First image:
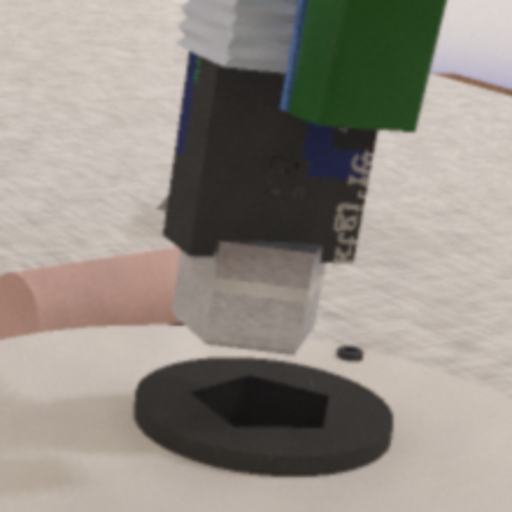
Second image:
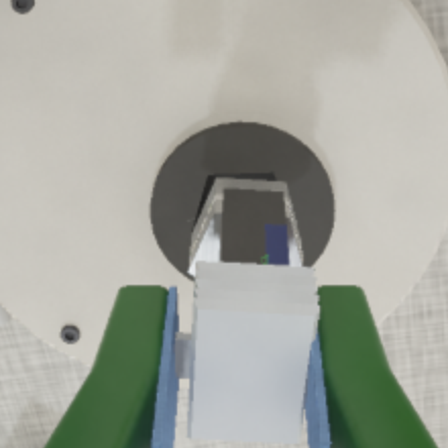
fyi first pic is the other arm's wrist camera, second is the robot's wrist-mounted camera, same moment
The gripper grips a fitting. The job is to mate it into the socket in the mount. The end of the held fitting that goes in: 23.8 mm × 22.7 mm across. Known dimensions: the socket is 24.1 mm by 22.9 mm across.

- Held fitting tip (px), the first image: (244, 331)
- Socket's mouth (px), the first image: (265, 402)
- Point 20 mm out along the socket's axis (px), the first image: (278, 288)
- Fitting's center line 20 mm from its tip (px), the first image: (264, 211)
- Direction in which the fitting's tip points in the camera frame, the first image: [-0.16, 0.94, 0.31]
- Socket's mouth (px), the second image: (242, 214)
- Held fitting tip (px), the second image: (247, 219)
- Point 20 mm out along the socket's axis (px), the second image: (241, 254)
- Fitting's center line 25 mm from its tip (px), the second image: (248, 281)
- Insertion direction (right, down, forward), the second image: [0.01, -0.53, 0.85]
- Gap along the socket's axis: 12.4 mm
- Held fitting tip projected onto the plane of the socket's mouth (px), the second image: (247, 196)
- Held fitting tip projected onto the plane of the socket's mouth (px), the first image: (237, 402)
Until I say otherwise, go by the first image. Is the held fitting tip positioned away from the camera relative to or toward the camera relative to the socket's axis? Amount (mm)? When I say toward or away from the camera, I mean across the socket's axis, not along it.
Toward, 1.2 mm
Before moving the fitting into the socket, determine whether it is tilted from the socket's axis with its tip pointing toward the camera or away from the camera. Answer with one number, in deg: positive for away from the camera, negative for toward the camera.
-2.2
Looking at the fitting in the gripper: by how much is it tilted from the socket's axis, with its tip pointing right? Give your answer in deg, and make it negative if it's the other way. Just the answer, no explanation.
-3.0
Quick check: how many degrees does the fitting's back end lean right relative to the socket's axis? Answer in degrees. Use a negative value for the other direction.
3.0
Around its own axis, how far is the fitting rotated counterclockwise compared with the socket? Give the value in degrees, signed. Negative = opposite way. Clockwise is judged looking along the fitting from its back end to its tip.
-6.5
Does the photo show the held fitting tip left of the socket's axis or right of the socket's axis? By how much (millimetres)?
Left, 4.6 mm
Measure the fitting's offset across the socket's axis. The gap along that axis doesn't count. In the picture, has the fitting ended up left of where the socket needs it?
Yes
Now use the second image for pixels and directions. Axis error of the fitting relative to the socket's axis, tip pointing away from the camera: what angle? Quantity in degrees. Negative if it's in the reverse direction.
-3.7
